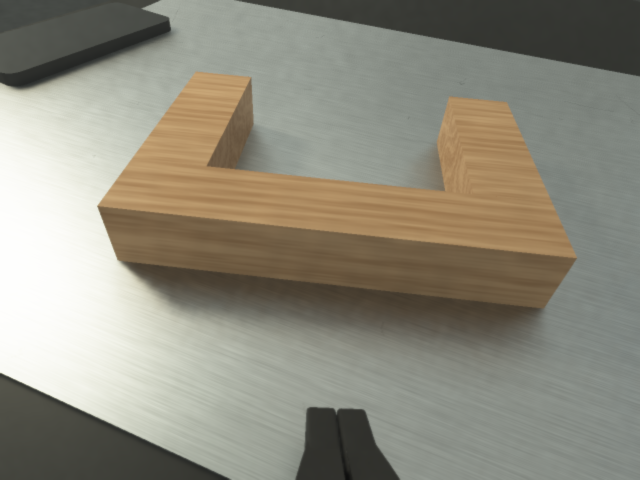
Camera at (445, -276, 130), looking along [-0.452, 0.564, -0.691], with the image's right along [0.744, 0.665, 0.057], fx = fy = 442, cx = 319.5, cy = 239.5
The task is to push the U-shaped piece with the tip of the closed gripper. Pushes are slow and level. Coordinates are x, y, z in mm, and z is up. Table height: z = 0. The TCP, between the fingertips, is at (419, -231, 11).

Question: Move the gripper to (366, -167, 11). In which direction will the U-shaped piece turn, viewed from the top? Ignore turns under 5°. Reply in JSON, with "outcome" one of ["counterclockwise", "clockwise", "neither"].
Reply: {"outcome": "neither"}

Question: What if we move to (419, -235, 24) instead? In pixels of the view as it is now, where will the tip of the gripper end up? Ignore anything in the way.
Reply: (324, 415)

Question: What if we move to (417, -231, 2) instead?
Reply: (325, 434)

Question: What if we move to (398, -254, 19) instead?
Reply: (212, 421)
